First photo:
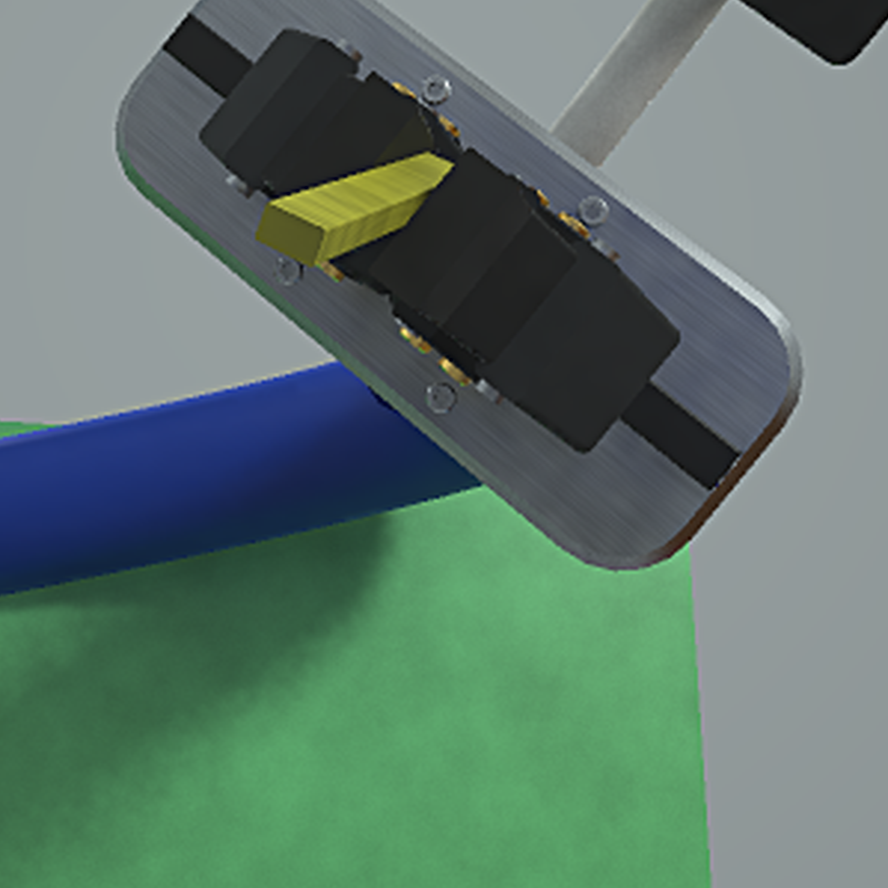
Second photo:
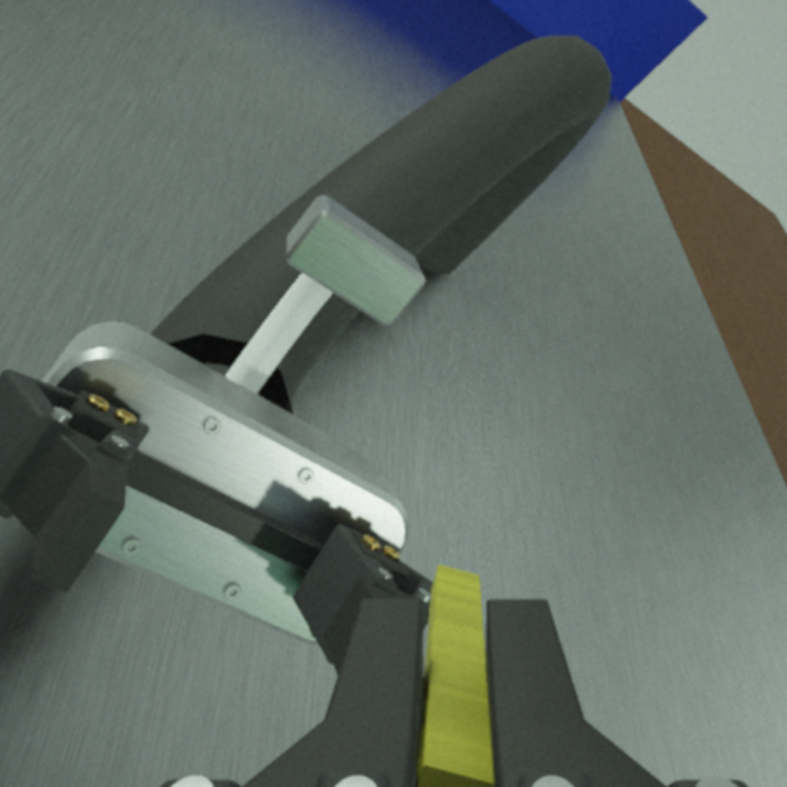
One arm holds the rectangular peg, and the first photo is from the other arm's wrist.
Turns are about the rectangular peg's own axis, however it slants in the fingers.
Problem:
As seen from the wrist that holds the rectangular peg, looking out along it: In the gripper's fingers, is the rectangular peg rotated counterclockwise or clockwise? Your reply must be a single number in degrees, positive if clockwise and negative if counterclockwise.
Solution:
14
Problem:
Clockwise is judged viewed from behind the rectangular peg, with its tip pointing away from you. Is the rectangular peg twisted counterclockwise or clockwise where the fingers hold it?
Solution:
clockwise
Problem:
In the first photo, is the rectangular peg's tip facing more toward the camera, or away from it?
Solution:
toward
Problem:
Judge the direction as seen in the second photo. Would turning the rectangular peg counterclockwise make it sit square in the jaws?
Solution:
yes
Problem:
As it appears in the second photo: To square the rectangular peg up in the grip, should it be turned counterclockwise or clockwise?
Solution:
counterclockwise
